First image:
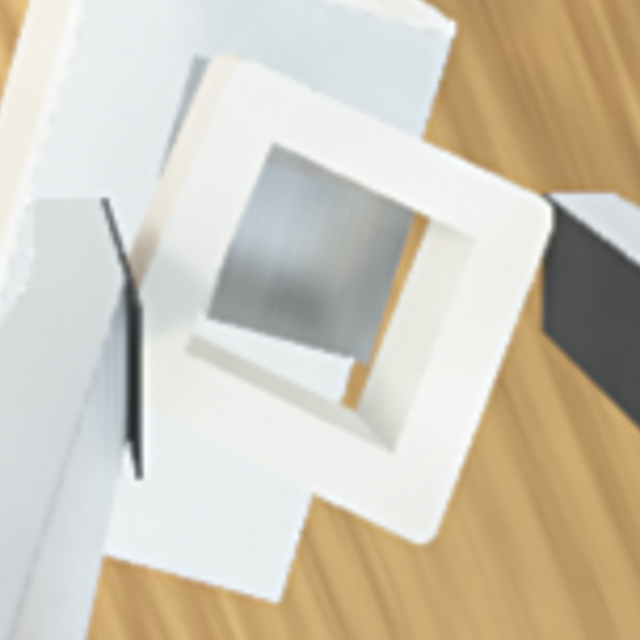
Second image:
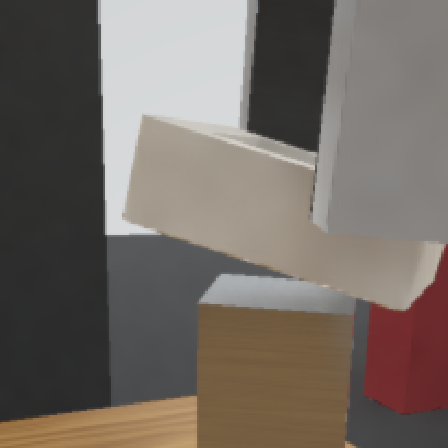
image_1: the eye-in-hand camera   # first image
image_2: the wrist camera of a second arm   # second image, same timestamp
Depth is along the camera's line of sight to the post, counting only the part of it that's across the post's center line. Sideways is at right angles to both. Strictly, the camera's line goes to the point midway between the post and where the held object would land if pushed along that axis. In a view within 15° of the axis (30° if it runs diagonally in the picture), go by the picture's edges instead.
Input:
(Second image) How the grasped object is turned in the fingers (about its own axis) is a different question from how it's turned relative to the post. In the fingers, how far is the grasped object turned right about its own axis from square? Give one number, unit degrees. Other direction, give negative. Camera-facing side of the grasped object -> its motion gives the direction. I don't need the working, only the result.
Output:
-25.7

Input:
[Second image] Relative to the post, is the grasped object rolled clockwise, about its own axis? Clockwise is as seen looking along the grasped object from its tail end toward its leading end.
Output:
yes

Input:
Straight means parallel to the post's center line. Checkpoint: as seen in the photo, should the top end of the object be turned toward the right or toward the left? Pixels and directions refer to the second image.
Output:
left

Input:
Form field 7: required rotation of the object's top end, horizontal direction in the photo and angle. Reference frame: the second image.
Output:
Left, 12.2°

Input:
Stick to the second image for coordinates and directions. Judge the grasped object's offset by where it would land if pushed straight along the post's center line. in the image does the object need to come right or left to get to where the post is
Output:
left

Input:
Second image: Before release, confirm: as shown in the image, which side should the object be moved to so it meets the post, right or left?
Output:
Left

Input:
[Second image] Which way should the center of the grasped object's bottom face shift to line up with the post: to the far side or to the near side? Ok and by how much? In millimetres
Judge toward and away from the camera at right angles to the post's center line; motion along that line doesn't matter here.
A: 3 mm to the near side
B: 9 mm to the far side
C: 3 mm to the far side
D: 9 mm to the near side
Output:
A

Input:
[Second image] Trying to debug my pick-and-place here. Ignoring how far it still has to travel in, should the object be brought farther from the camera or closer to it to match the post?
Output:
Closer
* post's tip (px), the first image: (311, 262)
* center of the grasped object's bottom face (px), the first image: (299, 266)
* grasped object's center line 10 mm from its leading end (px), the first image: (321, 286)
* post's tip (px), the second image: (282, 293)
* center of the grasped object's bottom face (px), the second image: (294, 253)
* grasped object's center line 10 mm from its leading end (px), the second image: (311, 189)
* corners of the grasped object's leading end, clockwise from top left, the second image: (116, 219), (211, 208), (433, 280), (403, 313)
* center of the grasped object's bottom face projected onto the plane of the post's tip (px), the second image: (292, 289)
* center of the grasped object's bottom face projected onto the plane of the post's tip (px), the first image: (289, 247)

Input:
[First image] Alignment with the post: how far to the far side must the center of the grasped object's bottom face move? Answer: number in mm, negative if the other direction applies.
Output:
3

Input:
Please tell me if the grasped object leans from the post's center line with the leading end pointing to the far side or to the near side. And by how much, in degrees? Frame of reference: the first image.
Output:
far side, 10.1 degrees

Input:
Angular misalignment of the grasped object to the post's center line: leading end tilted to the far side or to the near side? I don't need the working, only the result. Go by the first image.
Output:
far side
